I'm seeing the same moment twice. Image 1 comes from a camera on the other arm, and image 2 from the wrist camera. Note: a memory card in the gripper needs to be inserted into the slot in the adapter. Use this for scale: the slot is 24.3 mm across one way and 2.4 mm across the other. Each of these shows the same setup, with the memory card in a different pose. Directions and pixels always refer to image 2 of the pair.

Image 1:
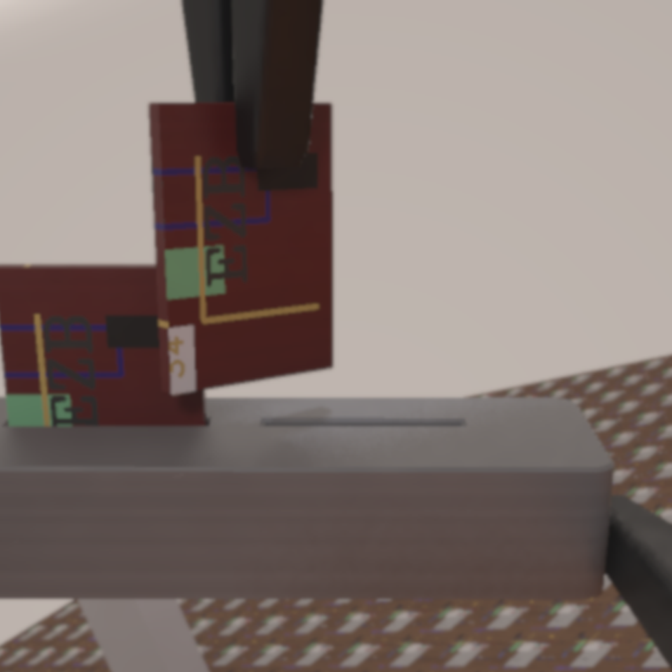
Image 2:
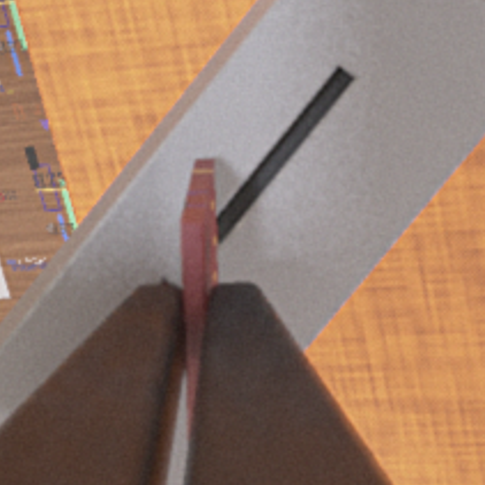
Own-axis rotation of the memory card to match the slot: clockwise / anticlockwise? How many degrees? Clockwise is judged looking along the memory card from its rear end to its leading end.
clockwise, 40°

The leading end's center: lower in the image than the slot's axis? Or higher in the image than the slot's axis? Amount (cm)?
lower, 1.1 cm

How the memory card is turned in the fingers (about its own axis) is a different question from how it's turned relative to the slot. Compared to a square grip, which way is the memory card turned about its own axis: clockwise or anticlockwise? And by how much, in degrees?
0°

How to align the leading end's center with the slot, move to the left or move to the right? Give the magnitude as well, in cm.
right, 0.8 cm

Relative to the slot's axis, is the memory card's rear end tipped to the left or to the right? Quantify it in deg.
left, 3°
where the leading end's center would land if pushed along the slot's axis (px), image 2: (207, 251)

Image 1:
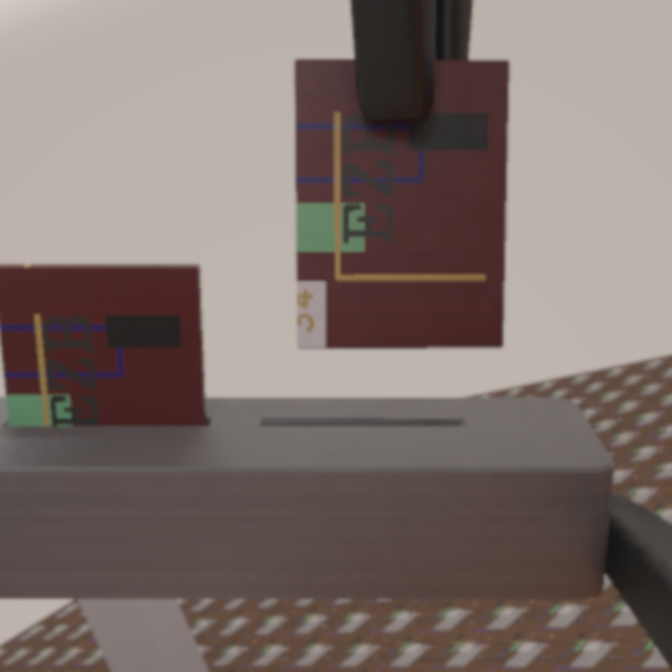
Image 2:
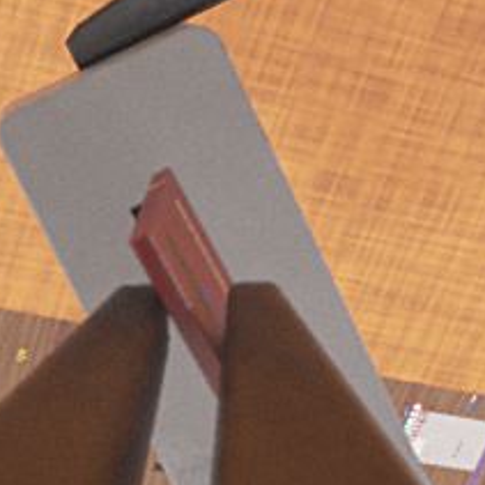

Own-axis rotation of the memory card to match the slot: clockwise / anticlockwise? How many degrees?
clockwise, 3°

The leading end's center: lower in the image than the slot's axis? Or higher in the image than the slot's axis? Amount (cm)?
higher, 0.6 cm

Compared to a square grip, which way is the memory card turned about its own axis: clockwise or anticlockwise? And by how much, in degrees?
anticlockwise, 26°

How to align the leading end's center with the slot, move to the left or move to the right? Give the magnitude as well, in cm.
left, 0.2 cm

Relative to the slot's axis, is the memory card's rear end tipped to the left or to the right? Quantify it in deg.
left, 9°
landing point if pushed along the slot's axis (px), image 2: (201, 250)

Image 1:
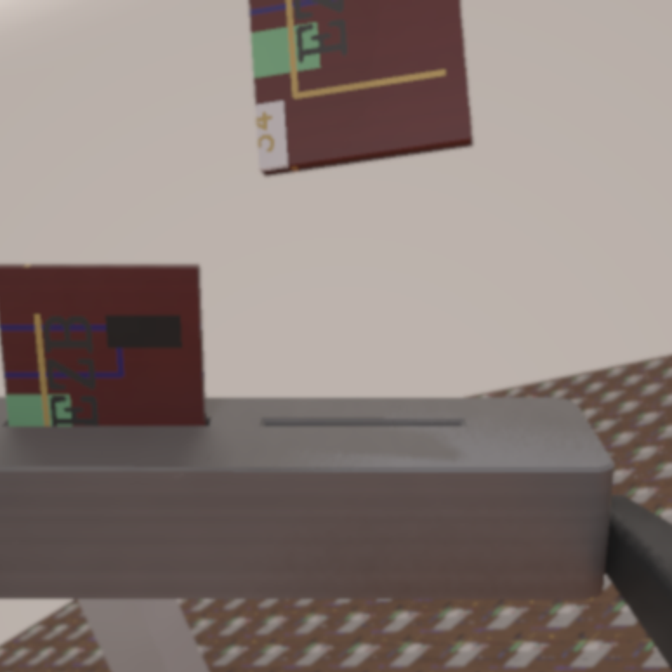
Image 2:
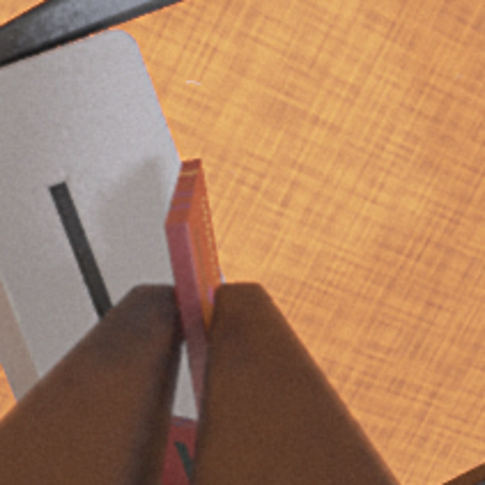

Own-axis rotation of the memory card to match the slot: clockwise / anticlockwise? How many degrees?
anticlockwise, 10°

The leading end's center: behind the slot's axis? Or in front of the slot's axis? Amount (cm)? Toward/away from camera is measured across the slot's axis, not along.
behind, 0.2 cm

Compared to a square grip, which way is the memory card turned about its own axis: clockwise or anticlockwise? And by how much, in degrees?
anticlockwise, 8°

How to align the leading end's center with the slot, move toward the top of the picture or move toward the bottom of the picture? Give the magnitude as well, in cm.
down, 0.1 cm

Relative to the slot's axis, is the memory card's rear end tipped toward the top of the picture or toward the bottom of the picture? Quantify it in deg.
down, 14°
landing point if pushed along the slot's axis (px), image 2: (110, 265)

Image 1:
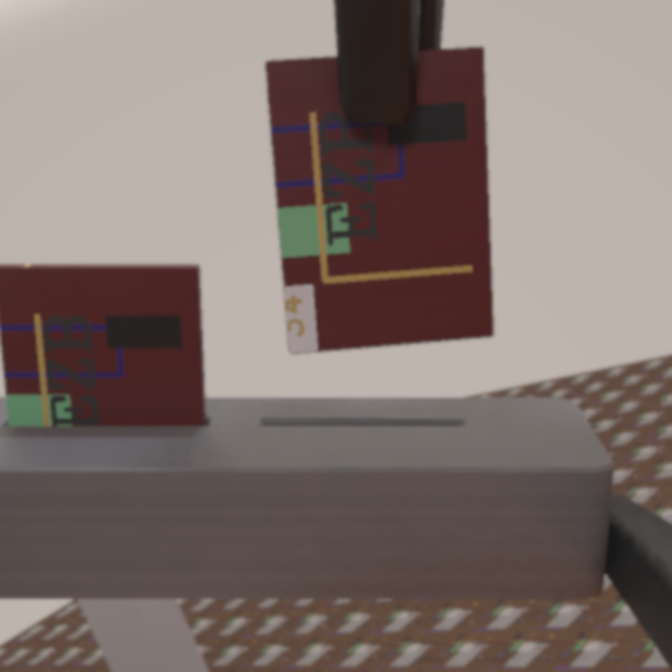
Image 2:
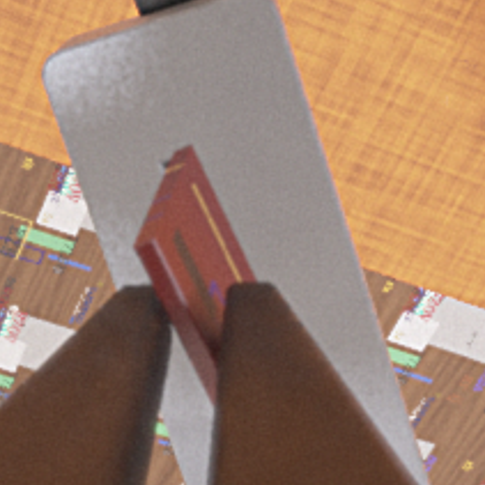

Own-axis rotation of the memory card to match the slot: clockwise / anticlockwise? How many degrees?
clockwise, 6°

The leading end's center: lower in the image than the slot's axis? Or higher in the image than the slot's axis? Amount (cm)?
higher, 0.4 cm

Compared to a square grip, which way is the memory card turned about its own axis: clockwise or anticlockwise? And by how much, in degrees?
anticlockwise, 23°

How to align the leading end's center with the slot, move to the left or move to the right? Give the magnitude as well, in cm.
left, 0.3 cm

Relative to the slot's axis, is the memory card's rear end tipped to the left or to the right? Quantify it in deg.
left, 4°
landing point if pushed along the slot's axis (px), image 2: (231, 222)

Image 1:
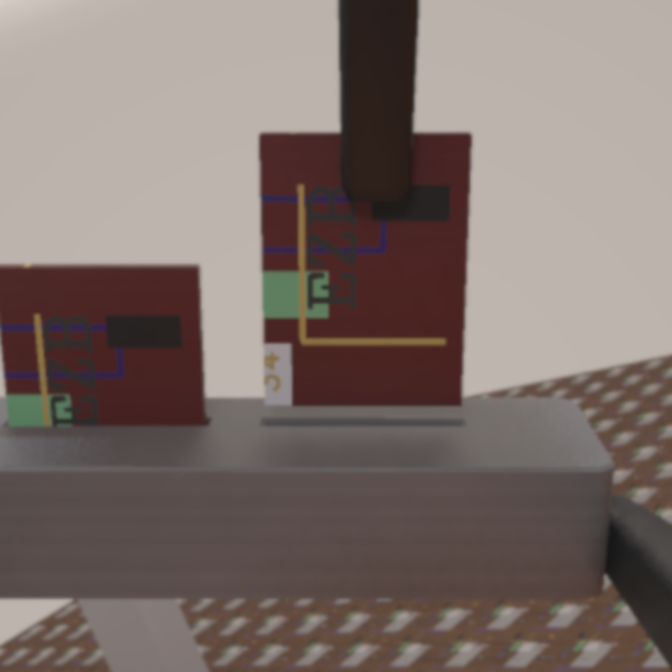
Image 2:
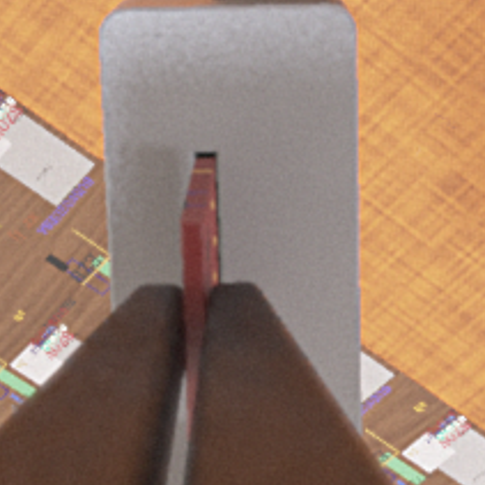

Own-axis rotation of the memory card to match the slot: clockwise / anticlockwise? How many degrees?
0°

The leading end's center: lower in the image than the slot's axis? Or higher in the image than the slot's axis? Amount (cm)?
0.0 cm

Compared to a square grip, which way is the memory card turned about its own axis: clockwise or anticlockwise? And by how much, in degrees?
0°

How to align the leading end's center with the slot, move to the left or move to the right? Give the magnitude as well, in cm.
0.0 cm

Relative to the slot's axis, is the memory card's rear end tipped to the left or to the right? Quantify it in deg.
0°
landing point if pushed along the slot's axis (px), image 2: (209, 260)
